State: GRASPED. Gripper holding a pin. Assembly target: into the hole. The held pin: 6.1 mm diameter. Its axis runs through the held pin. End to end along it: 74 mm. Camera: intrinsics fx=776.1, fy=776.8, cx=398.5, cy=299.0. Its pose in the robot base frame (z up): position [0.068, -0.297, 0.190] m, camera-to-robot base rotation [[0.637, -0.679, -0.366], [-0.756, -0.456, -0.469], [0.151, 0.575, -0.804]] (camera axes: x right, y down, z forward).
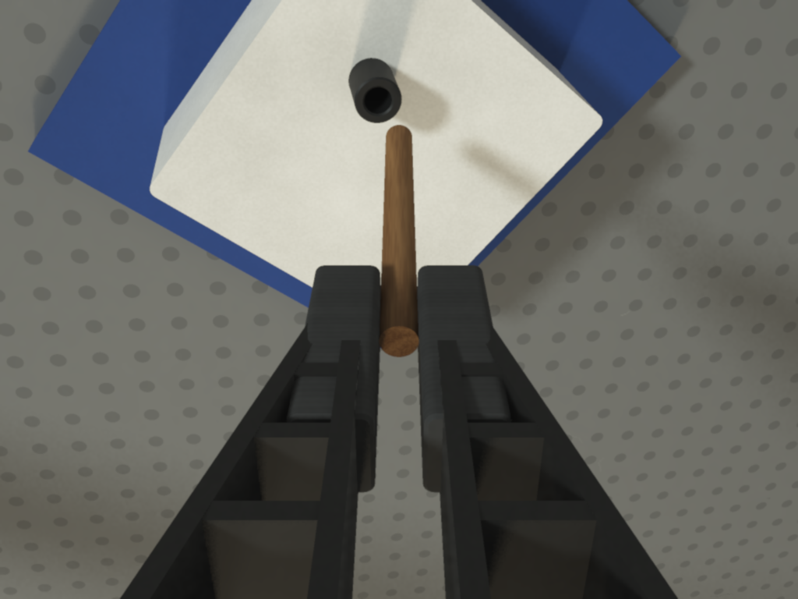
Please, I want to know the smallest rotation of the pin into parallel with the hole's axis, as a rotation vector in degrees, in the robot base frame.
[6, 6, 0]
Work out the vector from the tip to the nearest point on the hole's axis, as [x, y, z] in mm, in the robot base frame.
[2.2, 6.7, 0.0]
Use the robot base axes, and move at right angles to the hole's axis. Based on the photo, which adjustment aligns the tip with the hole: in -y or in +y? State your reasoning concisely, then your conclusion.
Move right ≈ -1.6 mm, along [0.85, -0.52, 0.00]
Move away from the camera ≈ -6.9 mm, along [-0.52, -0.85, 0.00]
y: -1.6 × -0.52 + -6.9 × -0.85 = 6.7 mm
Final answer: +y
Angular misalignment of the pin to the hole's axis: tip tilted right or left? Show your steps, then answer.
Tip at [399, 137]
50 mm back along its center line: [399, 255]
If it were straight, that would be at [441, 251]
The difference has a component of 41.1 px left
At about 5.62 px/mm, that's 41.1 / 5.62 = 7.3 mm
Its tail end leans asin(7.3 / 50) = 8° that way, so its tip points right
Final answer: right
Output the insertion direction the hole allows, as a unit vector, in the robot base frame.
[0.00, 0.00, -1.00]
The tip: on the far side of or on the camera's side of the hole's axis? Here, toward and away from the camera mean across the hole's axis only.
far side
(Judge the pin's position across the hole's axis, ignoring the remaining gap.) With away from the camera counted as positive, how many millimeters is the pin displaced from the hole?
6.9 mm
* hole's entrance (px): [378, 101]
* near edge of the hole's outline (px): [373, 88]
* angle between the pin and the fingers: 6 degrees
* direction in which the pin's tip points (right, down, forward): [0.00, -0.59, 0.81]
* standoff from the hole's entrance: 7.4 mm
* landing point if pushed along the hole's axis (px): [394, 124]
